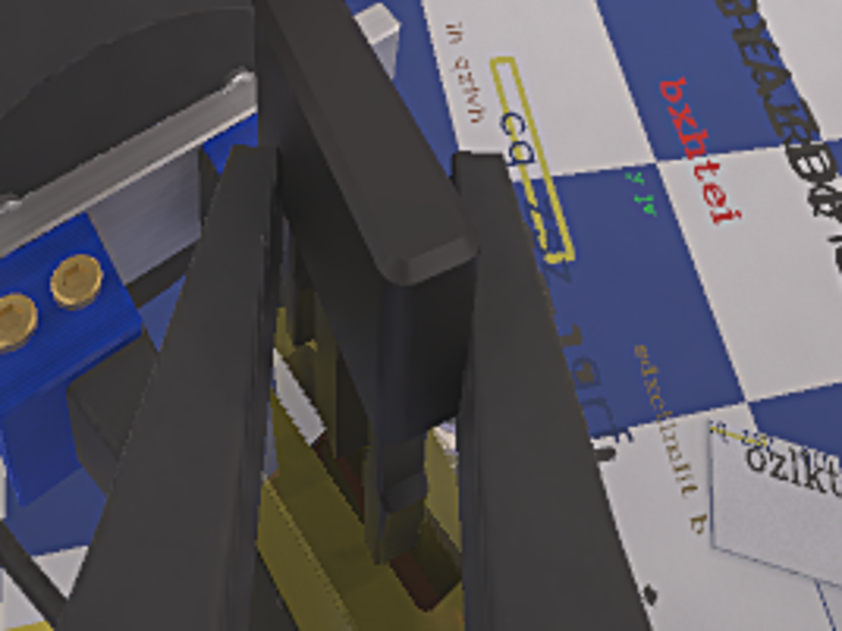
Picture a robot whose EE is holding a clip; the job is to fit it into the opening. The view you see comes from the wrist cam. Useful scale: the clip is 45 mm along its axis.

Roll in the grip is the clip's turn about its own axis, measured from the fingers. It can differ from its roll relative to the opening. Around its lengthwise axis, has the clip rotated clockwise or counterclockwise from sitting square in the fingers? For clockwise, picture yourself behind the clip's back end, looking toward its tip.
Counterclockwise
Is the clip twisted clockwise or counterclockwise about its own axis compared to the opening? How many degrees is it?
Clockwise, 13°
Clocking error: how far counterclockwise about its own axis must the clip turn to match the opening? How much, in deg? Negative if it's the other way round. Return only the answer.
13
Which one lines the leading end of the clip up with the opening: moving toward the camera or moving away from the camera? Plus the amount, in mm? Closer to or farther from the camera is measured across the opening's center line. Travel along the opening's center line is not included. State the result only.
Toward, 1.7 mm
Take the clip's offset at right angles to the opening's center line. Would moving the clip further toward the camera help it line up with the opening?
Yes
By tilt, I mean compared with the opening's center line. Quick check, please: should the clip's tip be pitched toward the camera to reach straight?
Yes
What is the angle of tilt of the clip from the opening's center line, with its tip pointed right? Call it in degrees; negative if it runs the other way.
-3
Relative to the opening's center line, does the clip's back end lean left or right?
Right
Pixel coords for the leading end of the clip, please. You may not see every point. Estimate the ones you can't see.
(346, 425)
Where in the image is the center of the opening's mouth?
(359, 463)
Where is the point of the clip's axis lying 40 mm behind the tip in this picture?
(352, 135)
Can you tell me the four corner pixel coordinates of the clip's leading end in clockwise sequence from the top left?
(285, 326), (324, 309), (420, 543), (375, 568)
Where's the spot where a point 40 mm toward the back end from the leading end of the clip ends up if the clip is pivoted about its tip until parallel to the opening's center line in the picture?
(324, 108)
